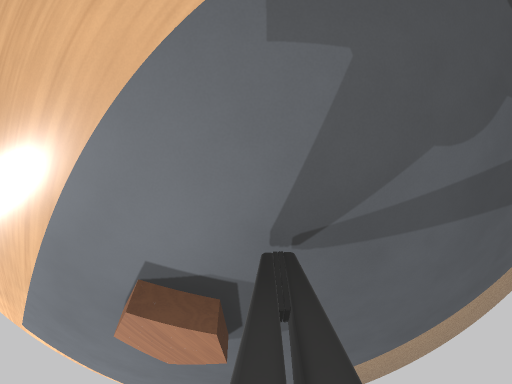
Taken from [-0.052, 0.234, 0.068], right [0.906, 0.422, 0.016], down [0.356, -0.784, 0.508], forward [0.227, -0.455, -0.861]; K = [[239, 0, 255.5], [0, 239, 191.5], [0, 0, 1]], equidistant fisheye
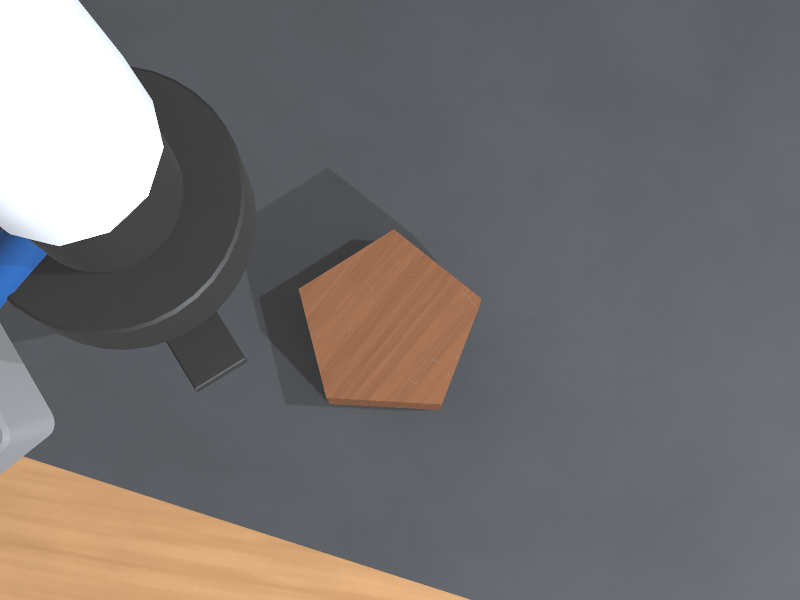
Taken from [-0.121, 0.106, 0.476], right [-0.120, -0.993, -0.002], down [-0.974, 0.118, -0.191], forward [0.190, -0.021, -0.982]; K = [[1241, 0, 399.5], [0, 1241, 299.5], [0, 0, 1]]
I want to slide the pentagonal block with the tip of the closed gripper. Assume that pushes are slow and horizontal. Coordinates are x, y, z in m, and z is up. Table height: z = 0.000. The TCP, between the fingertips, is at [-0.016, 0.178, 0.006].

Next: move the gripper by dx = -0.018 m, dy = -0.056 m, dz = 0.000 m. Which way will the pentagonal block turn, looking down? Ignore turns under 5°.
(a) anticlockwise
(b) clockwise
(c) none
c

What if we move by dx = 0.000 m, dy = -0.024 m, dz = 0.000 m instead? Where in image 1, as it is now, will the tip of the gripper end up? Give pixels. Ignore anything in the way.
[250, 292]

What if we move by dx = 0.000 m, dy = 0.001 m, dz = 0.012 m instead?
[281, 282]

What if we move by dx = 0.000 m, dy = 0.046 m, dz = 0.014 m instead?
[367, 177]

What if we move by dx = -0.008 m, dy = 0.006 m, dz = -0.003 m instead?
[264, 237]

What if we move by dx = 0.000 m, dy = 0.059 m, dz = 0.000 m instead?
[371, 117]
